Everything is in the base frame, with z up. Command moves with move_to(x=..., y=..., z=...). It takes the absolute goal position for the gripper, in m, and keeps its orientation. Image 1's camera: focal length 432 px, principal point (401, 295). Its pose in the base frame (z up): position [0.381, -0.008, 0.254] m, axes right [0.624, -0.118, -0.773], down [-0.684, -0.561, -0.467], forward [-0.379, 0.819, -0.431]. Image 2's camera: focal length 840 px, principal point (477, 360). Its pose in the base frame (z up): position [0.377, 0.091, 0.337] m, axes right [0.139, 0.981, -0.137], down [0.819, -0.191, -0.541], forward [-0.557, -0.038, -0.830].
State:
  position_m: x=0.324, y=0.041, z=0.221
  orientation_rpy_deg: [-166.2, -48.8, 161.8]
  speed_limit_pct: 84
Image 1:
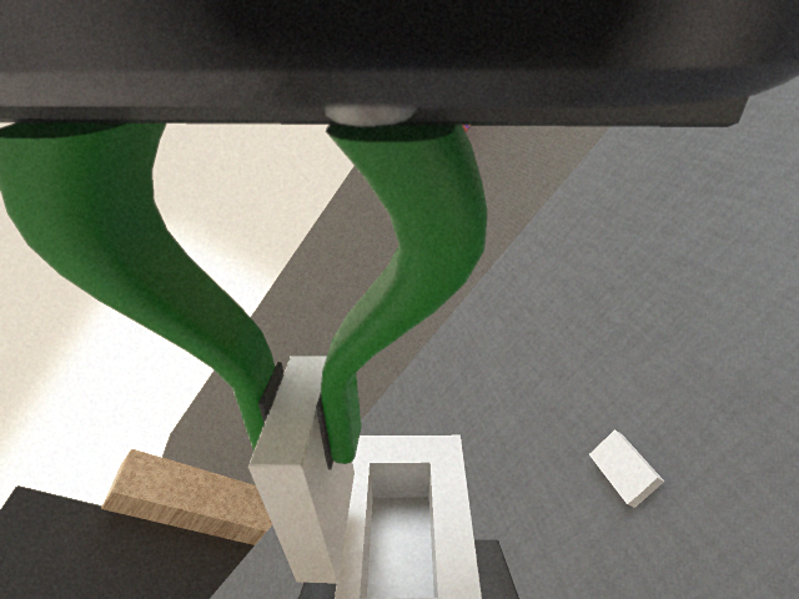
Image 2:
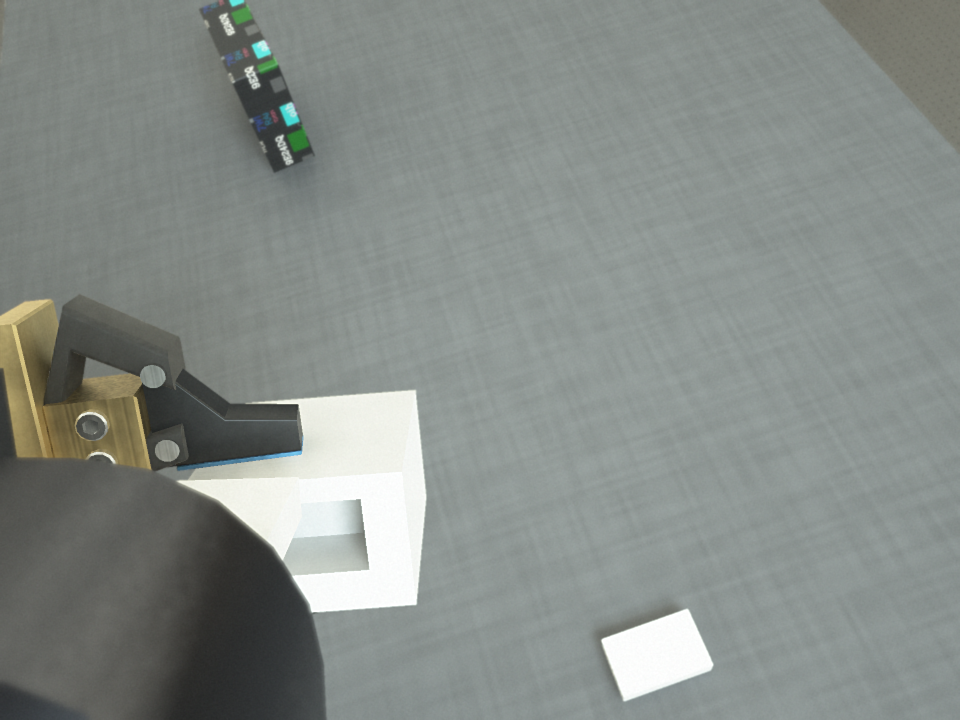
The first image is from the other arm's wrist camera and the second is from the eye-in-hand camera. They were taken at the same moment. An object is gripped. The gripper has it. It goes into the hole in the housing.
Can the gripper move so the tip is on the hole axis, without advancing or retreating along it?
move_to(x=0.333, y=0.044, z=0.210)
